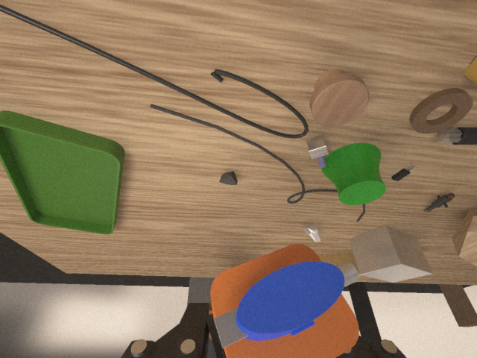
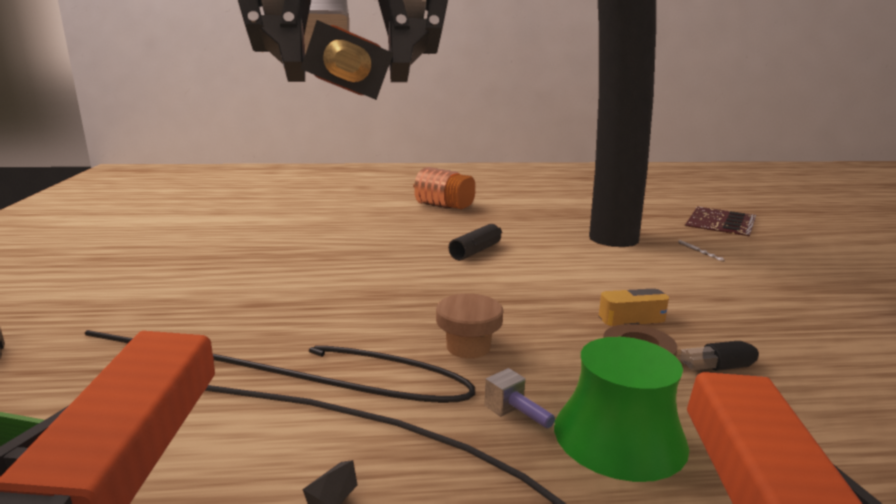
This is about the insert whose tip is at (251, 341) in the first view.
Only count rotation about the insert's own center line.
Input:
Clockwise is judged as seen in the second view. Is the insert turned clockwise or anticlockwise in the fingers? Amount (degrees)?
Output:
21.9 degrees clockwise
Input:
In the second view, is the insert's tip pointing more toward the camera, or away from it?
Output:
toward
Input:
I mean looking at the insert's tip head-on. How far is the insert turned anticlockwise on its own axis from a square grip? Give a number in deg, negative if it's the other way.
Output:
-21.9
